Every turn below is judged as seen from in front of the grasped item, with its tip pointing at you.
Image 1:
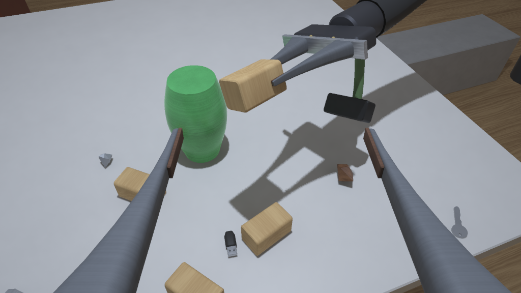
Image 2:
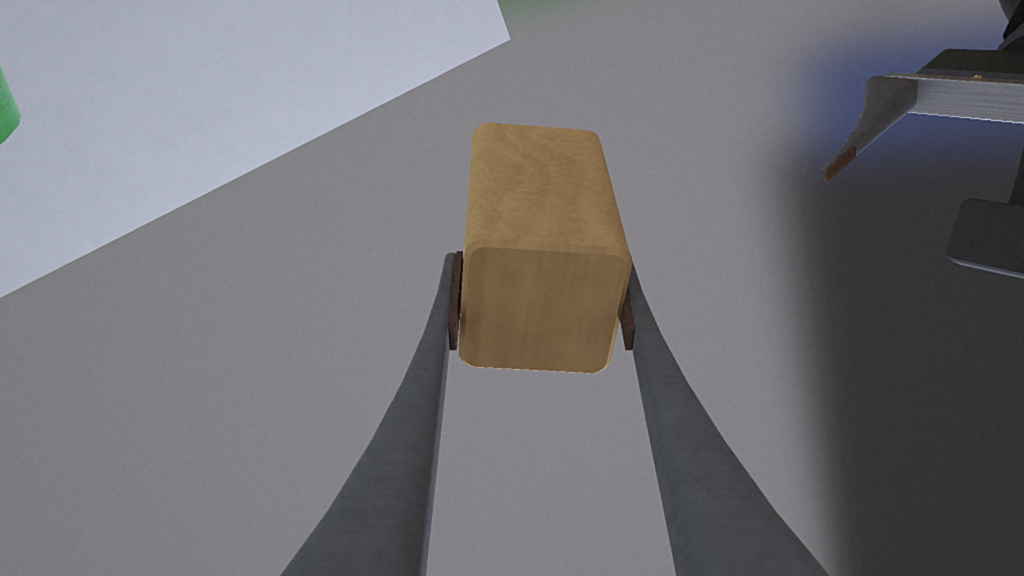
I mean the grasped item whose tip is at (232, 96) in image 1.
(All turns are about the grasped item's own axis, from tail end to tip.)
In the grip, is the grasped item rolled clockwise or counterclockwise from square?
Counterclockwise
